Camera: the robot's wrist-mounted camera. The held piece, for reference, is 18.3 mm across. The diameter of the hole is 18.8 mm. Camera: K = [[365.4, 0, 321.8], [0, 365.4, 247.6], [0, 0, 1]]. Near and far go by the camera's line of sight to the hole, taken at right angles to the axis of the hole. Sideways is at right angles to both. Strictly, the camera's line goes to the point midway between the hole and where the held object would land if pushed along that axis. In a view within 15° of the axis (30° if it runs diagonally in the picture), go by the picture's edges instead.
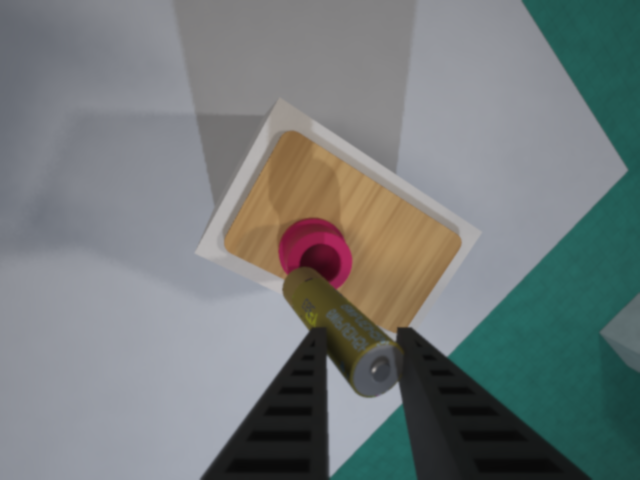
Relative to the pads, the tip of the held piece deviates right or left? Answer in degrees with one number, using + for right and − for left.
-23

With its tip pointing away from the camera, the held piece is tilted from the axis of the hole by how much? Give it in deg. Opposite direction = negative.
-5

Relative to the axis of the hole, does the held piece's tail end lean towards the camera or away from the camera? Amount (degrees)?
away, 5 deg

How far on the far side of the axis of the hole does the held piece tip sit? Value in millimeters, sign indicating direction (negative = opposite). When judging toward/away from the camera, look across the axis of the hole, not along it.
4

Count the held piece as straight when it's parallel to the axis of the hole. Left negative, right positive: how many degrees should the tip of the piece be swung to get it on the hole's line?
10°
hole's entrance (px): x=320, y=264
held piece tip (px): x=301, y=286
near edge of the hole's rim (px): x=311, y=246
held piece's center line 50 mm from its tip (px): x=354, y=344
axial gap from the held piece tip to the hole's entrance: 3 mm
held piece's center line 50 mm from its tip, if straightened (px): x=325, y=347
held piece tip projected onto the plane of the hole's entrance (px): x=300, y=284
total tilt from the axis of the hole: 11 deg
